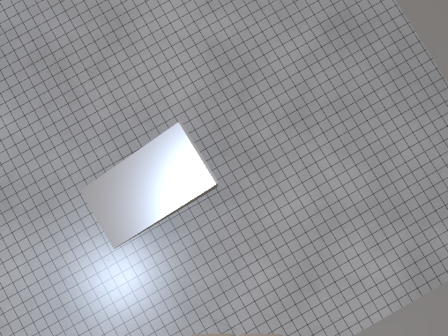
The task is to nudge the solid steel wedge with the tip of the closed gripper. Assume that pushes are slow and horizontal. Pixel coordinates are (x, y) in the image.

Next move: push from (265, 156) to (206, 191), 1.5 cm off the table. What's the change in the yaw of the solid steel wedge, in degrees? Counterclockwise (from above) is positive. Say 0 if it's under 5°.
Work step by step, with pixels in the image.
In the image, it goes mostly left.
The center of mass is at (161, 179).
The push's line passes below the center of mass.
Pushing left, below the center of mass, turns it clockwise.
Answer: -21
